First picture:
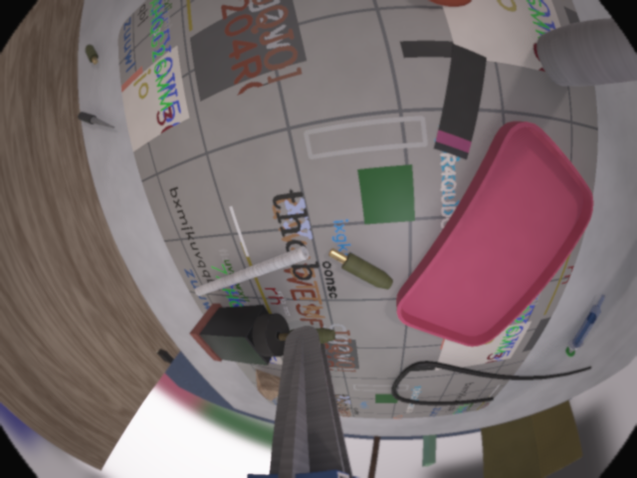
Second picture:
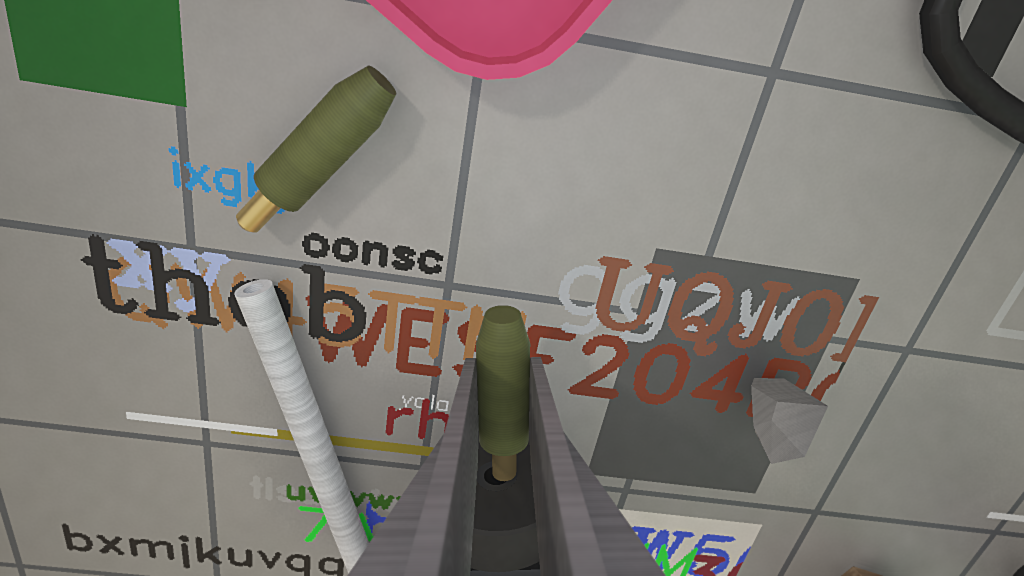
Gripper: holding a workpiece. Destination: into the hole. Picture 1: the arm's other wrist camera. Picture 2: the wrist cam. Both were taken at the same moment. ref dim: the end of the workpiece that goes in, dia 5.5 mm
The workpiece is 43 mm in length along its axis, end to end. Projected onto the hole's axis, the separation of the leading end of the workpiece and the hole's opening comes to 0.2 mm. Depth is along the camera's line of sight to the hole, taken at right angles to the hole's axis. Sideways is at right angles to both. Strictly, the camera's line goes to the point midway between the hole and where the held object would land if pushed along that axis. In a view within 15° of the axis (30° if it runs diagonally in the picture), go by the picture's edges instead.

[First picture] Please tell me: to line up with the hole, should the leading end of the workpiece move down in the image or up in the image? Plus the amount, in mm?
1 mm up
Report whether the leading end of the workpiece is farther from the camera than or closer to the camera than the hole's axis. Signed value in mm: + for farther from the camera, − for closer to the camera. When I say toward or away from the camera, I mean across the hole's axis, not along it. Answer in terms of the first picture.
+1
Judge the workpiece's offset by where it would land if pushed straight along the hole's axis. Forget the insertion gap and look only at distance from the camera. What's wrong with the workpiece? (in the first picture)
Too far from the camera.
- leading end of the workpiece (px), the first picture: [279, 336]
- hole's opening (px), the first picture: [278, 335]
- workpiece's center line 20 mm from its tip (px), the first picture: [303, 336]
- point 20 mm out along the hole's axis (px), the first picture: [302, 334]
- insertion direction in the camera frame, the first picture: [-0.91, 0.21, 0.35]
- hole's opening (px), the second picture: [496, 475]
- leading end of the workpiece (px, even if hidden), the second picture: [504, 474]
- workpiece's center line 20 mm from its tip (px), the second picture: [503, 406]
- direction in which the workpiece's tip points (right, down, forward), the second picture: [0.00, 0.88, 0.47]
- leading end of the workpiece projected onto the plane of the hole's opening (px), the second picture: [504, 475]
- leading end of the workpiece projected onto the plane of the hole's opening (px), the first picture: [279, 336]
